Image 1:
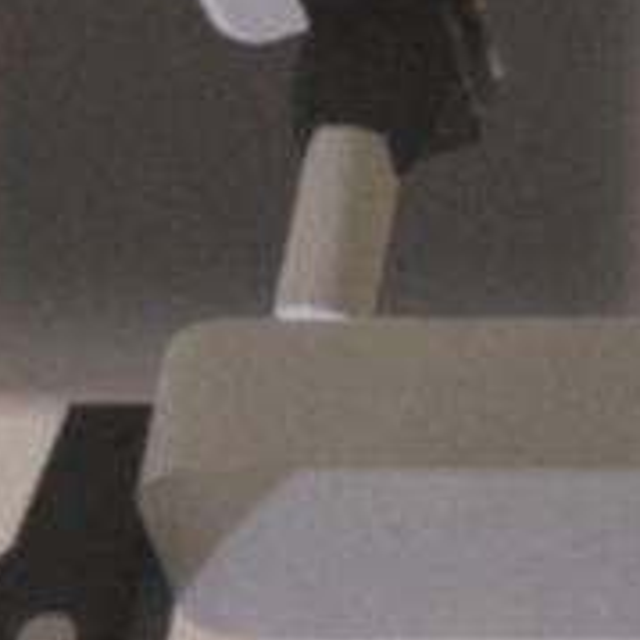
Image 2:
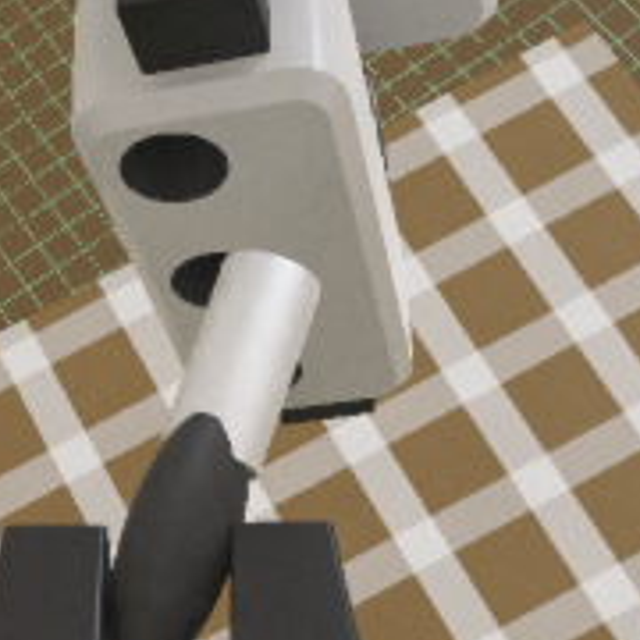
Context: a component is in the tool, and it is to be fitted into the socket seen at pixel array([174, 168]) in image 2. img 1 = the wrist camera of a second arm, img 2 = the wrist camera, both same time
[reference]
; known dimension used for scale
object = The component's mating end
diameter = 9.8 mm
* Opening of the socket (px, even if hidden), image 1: (281, 369)
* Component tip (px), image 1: (322, 323)
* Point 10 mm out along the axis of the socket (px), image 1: (293, 287)
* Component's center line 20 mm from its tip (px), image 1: (357, 143)
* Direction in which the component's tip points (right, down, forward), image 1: [-0.15, 0.96, -0.25]
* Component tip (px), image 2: (273, 273)
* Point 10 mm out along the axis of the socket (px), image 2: (174, 250)
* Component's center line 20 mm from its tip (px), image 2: (206, 464)
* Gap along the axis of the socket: 14 mm
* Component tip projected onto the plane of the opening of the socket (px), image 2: (269, 160)
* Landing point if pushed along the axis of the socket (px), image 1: (308, 430)
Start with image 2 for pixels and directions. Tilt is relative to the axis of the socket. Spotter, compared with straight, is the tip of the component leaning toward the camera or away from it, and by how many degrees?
Toward the camera, 14°
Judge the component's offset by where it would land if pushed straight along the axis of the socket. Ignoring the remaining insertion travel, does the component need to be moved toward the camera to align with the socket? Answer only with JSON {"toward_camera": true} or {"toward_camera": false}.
{"toward_camera": false}
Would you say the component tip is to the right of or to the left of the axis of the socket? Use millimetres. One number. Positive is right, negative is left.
+10
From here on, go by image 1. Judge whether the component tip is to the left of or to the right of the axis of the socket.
Right
